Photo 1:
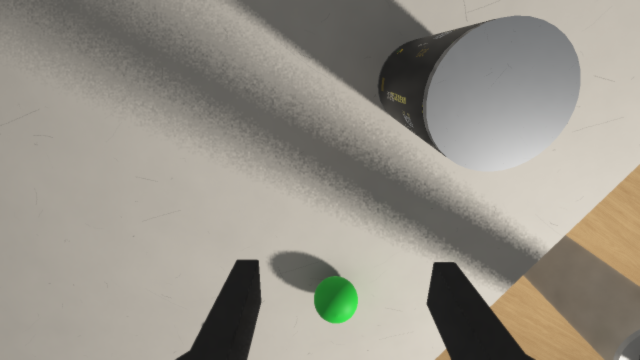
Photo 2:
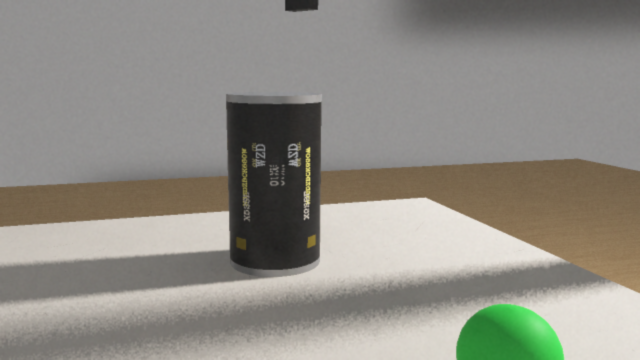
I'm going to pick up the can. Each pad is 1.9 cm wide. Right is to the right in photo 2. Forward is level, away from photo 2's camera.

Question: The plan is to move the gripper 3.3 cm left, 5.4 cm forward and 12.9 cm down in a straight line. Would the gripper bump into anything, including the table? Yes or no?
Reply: Yes
